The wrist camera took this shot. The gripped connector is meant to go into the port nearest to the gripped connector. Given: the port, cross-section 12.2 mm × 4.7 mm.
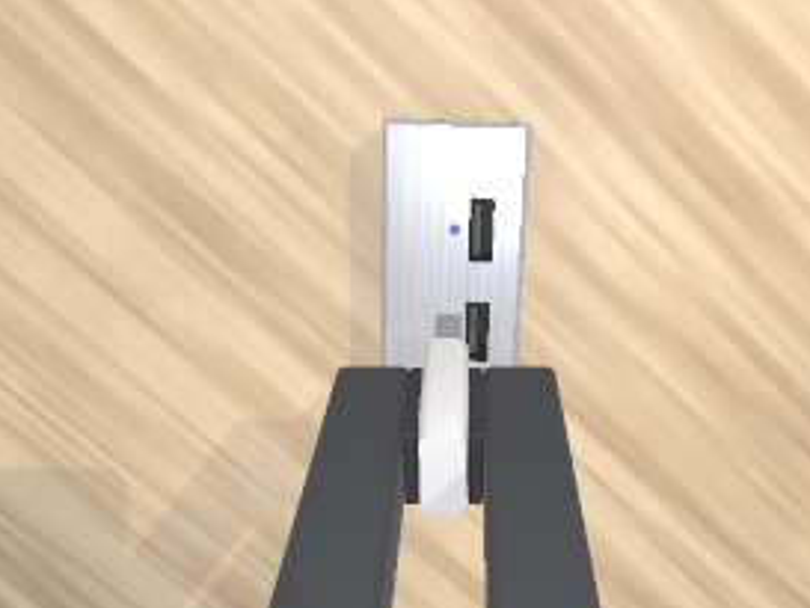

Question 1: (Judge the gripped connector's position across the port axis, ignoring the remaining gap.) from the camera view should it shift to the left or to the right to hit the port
to the right
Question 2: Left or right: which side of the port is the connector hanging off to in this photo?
left
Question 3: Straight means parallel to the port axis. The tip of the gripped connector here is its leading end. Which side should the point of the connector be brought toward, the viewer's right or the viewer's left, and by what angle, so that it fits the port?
The viewer's right, 8°
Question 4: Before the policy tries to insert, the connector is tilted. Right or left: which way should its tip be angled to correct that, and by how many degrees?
Right, 8 degrees
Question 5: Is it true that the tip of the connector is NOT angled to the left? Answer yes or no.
no
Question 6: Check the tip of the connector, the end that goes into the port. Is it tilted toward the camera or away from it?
Toward the camera
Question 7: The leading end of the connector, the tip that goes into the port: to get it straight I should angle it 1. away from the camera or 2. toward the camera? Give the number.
1
